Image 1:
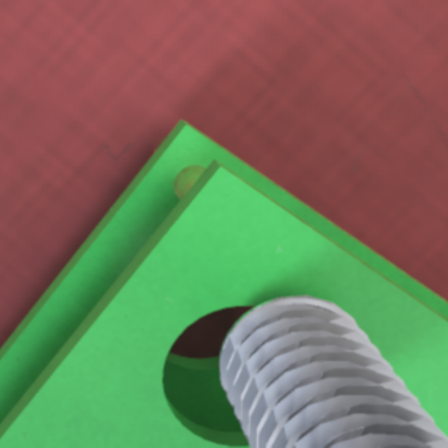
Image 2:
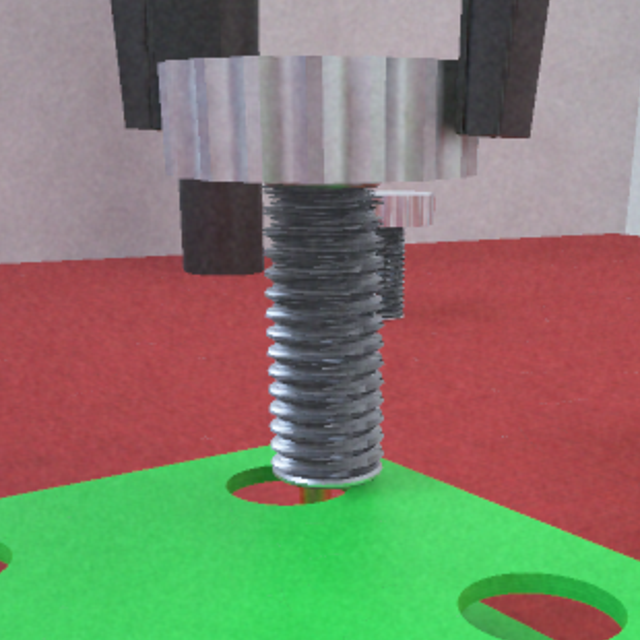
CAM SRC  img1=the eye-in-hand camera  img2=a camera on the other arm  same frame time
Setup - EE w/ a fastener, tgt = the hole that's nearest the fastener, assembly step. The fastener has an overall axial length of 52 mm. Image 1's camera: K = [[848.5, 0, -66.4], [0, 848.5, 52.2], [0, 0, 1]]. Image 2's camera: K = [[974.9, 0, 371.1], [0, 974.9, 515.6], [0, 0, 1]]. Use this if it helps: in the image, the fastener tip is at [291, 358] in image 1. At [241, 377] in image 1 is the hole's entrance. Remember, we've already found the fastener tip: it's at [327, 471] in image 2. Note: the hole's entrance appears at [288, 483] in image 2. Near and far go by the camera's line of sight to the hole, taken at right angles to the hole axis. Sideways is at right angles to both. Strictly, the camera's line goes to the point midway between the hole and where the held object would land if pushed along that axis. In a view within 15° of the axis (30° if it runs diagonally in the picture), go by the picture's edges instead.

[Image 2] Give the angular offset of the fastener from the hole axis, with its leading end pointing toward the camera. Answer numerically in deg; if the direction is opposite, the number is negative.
-1
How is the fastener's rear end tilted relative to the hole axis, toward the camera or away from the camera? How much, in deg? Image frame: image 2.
Toward, 1°
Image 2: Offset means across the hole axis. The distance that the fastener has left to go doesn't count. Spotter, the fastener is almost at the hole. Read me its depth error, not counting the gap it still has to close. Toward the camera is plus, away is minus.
-1 mm
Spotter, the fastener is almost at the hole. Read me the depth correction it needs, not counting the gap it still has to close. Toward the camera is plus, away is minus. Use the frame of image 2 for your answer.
+1 mm
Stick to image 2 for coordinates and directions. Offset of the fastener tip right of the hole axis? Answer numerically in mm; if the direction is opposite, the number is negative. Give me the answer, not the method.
+5
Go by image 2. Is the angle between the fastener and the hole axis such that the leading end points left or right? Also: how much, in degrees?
Right, 1°
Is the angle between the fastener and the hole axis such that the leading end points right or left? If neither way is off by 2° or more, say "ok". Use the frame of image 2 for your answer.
ok
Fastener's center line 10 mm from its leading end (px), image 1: [327, 418]
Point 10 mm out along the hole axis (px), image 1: [272, 436]
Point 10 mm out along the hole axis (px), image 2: [287, 413]
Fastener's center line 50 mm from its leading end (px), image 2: [321, 80]
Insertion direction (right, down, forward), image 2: [-0.01, 0.93, 0.36]
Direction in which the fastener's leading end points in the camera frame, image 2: [0.00, 0.93, 0.38]
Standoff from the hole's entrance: 1 mm
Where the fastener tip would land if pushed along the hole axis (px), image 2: [327, 480]
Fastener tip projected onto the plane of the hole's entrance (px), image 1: [286, 351]
